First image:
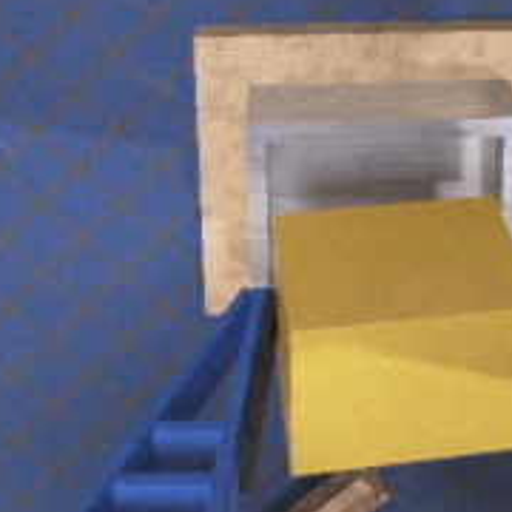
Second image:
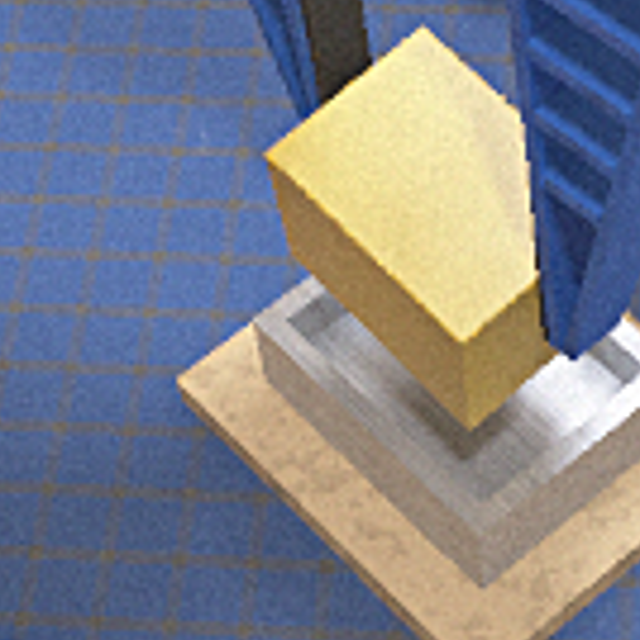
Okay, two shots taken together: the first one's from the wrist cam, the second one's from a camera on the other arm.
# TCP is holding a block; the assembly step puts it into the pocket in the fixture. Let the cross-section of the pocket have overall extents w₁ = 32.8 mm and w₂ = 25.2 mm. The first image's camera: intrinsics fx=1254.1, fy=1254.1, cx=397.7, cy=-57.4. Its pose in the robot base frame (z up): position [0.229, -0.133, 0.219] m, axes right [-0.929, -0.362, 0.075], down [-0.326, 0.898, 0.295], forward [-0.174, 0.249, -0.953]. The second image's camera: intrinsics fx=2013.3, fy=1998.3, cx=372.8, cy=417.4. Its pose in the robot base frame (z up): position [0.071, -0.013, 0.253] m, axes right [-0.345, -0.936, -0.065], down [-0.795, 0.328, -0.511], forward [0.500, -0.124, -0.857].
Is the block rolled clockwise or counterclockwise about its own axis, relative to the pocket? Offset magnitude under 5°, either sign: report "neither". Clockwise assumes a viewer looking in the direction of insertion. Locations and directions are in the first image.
neither
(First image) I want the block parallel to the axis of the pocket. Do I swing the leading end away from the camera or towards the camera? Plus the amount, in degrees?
away, 7°
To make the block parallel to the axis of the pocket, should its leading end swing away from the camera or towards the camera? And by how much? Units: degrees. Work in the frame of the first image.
away, 7°
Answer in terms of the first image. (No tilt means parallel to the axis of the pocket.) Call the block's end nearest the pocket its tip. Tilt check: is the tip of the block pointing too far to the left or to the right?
left
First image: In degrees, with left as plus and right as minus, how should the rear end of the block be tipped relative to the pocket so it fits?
+5°
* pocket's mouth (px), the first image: (385, 221)
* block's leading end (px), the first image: (383, 271)
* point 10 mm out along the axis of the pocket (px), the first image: (390, 259)
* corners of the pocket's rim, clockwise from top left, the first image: (265, 142), (504, 136), (498, 295), (269, 303)
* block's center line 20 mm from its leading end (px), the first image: (411, 379)
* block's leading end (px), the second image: (451, 279)
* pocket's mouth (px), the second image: (464, 344)
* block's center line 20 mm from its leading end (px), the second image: (442, 190)
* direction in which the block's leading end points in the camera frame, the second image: [0.08, 0.38, 0.92]
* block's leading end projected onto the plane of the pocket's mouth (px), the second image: (454, 340)
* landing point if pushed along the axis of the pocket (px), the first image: (377, 224)
